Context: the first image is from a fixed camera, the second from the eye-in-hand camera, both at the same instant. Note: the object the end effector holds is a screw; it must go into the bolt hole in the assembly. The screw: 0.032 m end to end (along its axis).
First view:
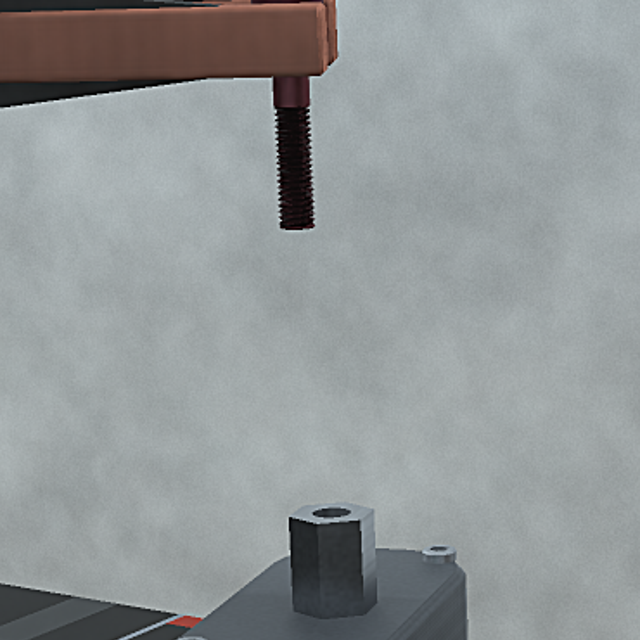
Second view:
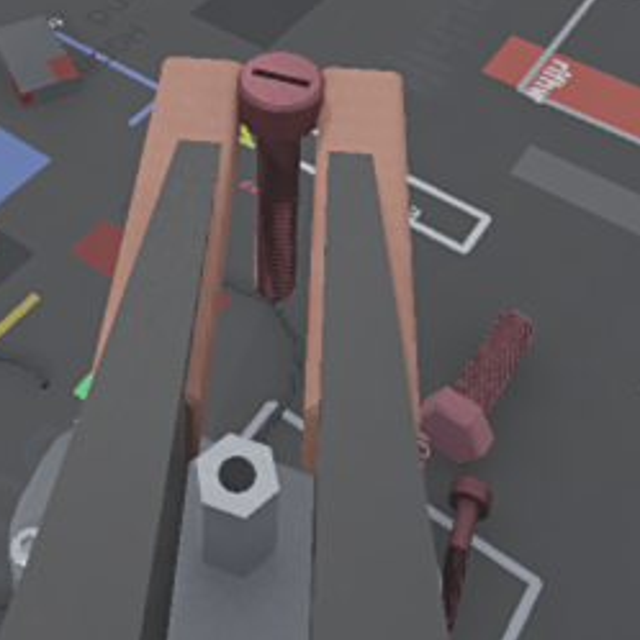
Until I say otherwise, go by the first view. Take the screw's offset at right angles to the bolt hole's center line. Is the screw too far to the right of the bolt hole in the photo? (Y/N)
N
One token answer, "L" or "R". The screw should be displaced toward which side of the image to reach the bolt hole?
R
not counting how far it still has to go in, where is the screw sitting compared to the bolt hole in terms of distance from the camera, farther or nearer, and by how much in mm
nearer, 4.2 mm
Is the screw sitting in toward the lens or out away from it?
in
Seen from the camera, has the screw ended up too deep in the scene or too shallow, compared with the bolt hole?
Too shallow
